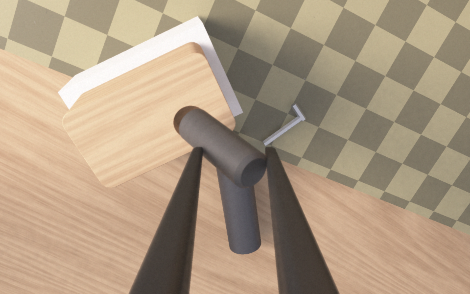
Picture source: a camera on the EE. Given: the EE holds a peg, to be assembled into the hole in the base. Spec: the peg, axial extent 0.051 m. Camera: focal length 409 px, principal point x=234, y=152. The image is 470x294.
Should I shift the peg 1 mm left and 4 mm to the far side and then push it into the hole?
No. Tilt the peg's tail end 27° left and 14° to the near side, pivoting on its tip. Then make that move, and guide it straight in.
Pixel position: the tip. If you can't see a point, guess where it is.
x=192, y=123
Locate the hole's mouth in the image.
x=190, y=122
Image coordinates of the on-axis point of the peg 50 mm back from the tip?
x=252, y=171
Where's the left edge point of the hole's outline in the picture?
x=173, y=124
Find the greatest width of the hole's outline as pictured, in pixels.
35 px
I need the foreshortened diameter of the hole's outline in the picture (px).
33 px
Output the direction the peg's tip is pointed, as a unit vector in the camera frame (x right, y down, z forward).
[-0.59, -0.47, 0.66]
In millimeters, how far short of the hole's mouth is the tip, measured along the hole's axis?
14 mm
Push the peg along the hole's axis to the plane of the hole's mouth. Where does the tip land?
x=191, y=115
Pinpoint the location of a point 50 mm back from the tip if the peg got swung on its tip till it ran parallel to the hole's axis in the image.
x=198, y=163
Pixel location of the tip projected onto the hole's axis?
x=192, y=131
